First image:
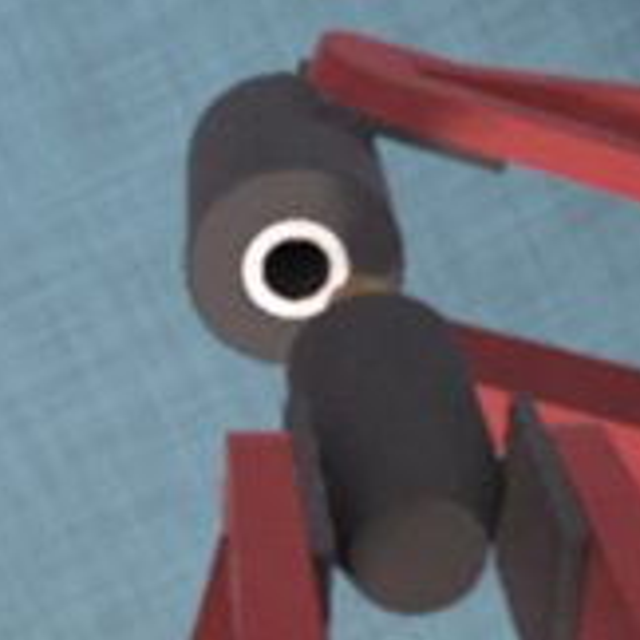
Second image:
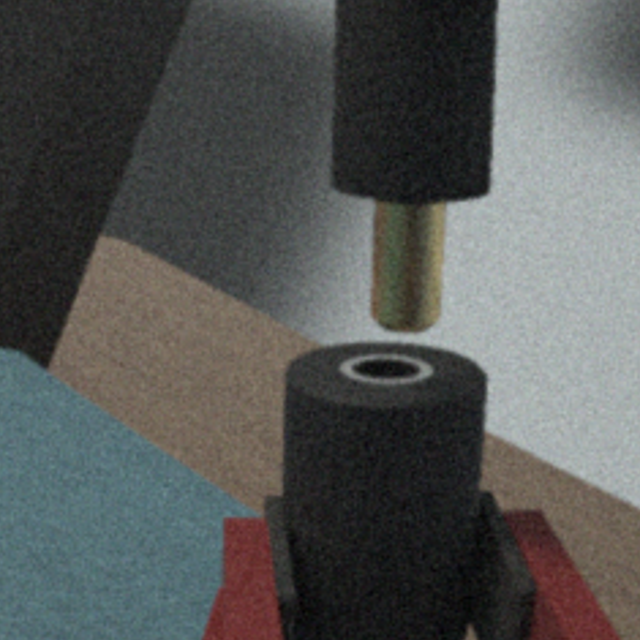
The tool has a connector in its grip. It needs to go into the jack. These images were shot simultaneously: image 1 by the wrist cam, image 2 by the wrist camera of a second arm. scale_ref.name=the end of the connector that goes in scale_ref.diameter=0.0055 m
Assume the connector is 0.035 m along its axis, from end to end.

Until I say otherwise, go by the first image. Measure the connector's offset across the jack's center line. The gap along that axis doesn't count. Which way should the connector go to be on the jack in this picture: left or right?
left
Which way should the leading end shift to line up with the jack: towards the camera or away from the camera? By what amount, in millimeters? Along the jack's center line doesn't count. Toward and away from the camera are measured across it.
1.7 mm towards
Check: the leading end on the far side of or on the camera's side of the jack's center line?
Far side
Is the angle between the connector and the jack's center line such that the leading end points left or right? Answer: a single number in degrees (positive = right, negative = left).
-1
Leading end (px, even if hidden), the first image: (358, 306)
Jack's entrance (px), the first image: (295, 269)
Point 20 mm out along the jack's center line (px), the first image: (310, 388)
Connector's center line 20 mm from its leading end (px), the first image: (389, 434)
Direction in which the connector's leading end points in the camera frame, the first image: [0.03, -0.20, 0.98]
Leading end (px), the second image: (404, 326)
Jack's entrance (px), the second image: (386, 369)
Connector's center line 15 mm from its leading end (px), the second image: (412, 135)
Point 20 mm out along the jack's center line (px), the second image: (393, 126)
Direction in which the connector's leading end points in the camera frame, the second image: [-0.01, 0.99, 0.16]
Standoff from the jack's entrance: 4.9 mm
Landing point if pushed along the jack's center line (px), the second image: (402, 386)
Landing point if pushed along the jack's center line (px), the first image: (353, 279)
